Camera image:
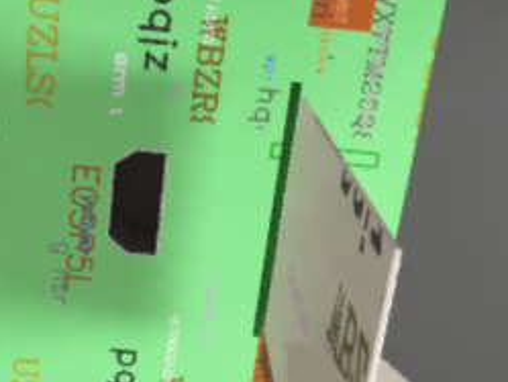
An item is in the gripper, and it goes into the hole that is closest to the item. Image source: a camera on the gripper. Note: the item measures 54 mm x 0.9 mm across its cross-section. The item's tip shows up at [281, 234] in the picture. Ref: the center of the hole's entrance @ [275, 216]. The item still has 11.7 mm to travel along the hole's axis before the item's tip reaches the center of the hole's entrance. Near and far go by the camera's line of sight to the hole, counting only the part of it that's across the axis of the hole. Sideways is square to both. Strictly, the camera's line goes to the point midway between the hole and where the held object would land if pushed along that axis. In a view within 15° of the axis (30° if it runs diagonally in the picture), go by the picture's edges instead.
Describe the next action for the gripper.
It's lined up and straight, so guide it straight in.
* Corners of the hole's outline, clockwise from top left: [291, 82], [302, 83], [262, 336], [251, 335]
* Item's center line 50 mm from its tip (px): [313, 340]
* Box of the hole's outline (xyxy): [251, 82, 302, 336]
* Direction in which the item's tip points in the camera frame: [0.05, -0.40, 0.92]
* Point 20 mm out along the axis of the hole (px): [286, 249]
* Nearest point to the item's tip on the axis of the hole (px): [281, 234]
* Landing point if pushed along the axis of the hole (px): [275, 216]
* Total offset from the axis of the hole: 0 mm
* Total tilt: 1 degree
